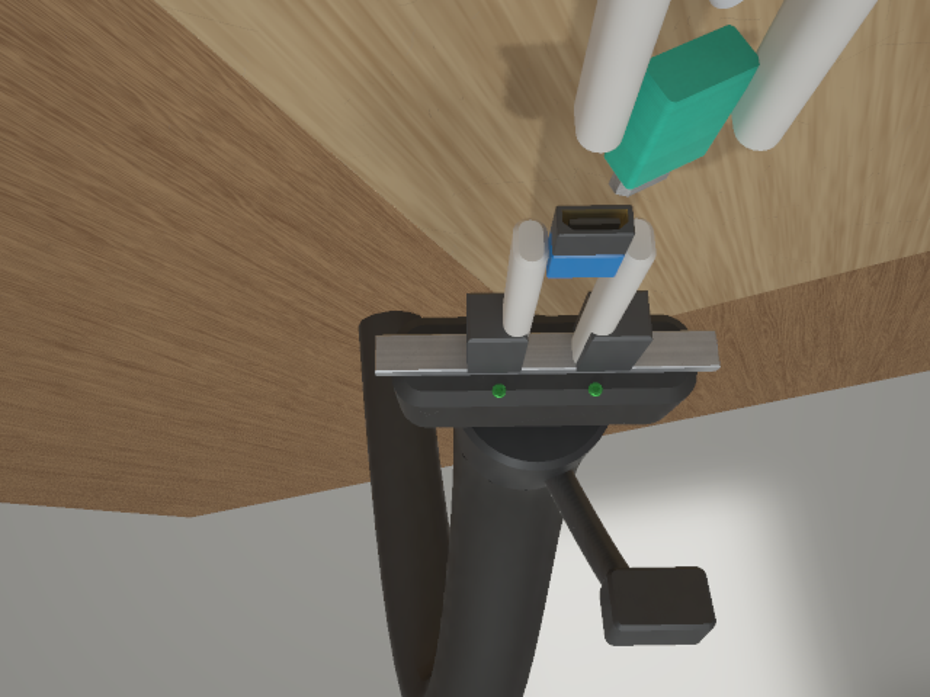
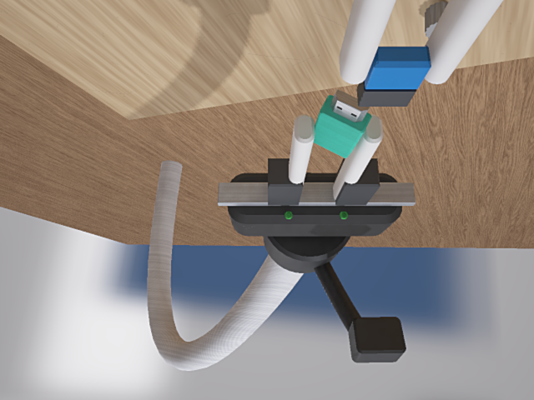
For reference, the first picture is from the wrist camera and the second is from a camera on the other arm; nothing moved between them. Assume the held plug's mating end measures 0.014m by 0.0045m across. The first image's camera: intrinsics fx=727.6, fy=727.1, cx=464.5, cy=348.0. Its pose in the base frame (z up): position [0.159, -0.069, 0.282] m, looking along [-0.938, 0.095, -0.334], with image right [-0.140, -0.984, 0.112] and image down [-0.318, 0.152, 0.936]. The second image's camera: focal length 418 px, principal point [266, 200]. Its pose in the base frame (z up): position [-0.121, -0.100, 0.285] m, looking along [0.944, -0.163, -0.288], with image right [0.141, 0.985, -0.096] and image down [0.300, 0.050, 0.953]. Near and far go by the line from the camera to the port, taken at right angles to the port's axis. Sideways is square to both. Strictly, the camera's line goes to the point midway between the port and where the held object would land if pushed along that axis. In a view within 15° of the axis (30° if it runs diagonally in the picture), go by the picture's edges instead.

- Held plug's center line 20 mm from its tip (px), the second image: [339, 125]
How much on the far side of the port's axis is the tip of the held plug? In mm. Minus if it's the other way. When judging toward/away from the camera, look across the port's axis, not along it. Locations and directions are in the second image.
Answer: 0
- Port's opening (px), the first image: [595, 219]
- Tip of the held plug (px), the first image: [641, 180]
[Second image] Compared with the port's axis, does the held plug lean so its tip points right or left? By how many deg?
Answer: 3° right
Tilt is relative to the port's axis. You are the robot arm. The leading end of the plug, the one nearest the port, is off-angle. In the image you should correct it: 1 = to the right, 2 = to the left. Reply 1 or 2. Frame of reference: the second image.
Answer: 2
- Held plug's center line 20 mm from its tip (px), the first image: [672, 121]
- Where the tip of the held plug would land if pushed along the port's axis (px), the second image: [356, 87]
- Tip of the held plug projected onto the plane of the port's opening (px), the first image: [631, 202]
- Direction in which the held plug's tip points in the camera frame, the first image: [-0.06, 0.33, 0.94]
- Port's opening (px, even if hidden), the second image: [381, 97]
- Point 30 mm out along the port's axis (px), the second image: [362, 136]
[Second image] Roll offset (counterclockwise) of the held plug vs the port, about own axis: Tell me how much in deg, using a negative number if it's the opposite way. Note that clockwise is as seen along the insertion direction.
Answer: 28
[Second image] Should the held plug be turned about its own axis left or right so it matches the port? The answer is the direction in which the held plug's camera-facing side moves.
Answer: Right
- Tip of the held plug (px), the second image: [351, 101]
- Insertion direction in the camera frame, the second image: [0.00, -0.31, -0.95]
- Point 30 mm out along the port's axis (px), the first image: [623, 139]
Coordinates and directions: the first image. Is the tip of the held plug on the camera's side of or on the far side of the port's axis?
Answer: Far side
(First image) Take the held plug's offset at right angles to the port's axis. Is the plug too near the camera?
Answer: No
